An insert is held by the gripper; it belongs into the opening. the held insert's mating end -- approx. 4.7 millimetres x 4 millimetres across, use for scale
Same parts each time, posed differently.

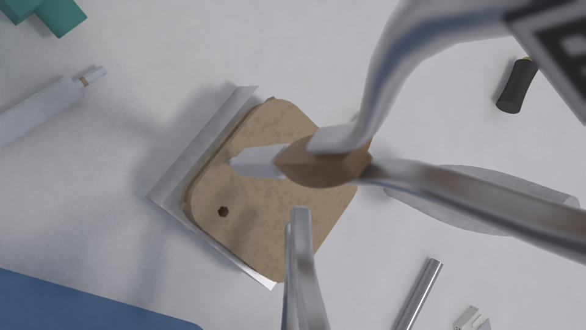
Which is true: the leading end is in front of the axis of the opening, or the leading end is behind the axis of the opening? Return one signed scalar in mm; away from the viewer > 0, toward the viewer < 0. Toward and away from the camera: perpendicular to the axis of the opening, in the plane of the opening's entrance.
1.3
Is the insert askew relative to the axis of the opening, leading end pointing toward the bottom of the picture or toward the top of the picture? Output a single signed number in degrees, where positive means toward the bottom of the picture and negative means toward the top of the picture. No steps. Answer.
0
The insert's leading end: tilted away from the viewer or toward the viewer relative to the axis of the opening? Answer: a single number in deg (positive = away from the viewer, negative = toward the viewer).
0
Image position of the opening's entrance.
(223, 211)
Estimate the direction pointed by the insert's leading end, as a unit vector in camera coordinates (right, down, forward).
[-0.43, 0.00, 0.90]

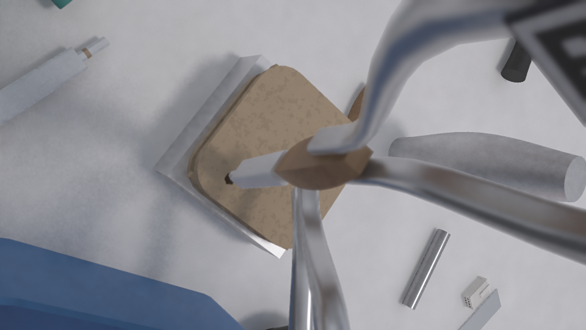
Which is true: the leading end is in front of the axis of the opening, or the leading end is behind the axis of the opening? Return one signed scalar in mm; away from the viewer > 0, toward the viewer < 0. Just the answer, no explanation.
1.2
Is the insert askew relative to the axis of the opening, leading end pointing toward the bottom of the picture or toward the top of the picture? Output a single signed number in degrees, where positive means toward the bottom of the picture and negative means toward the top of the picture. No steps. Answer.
5
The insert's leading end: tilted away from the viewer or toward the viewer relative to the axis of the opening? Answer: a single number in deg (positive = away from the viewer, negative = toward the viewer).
0
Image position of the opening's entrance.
(230, 179)
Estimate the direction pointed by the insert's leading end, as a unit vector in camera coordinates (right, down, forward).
[-0.43, 0.07, 0.90]

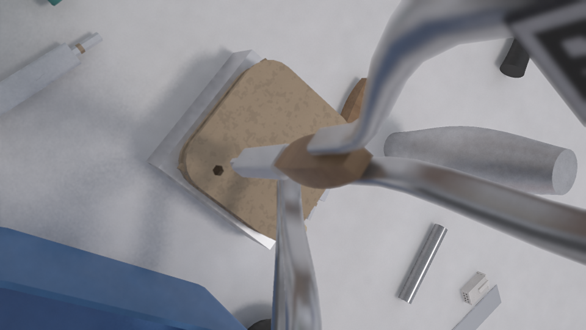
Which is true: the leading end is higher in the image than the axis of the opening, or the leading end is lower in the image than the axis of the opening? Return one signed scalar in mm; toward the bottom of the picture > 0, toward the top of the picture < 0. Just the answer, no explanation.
-3.6
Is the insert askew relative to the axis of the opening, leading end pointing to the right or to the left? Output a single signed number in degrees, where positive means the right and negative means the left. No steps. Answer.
-2
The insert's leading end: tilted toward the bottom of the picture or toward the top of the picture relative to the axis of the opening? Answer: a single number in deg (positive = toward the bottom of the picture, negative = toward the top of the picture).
1
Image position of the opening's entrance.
(218, 170)
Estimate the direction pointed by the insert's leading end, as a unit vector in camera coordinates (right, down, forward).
[-0.43, 0.00, 0.90]
